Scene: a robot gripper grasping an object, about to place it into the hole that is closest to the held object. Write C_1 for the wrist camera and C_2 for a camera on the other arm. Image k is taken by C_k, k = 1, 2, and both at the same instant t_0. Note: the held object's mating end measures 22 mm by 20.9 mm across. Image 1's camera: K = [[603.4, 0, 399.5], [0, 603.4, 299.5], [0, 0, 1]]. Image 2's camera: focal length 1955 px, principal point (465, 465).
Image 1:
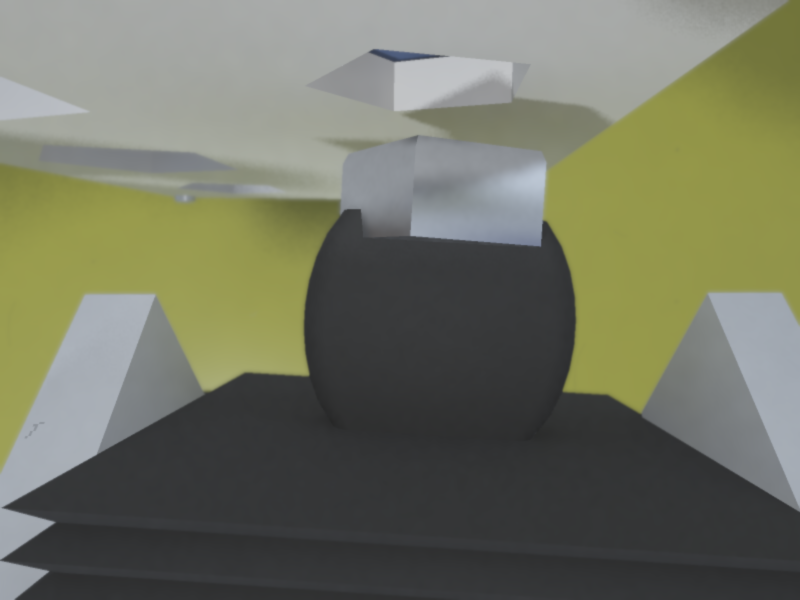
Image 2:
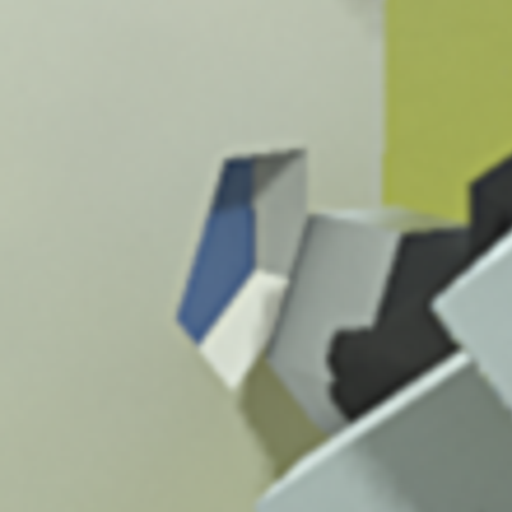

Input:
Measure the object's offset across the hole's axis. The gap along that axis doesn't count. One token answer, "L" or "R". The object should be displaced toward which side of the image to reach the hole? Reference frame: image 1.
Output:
L
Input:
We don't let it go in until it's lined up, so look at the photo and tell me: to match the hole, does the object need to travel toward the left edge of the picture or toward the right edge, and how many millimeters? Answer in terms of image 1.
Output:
Toward the left edge, 2.9 mm
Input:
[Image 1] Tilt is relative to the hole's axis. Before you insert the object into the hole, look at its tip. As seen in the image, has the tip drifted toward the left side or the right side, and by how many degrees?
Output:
The right side, 2 degrees
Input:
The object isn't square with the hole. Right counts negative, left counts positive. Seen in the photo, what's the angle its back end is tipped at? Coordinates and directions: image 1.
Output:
2°
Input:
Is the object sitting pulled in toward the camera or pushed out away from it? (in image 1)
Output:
Pushed out away from the camera, 4.3 mm.
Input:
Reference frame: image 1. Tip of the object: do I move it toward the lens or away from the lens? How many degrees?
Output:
Toward the lens, 3°
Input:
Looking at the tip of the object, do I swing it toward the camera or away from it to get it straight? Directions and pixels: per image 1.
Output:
Toward
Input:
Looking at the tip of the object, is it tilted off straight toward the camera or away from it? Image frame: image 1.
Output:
Away
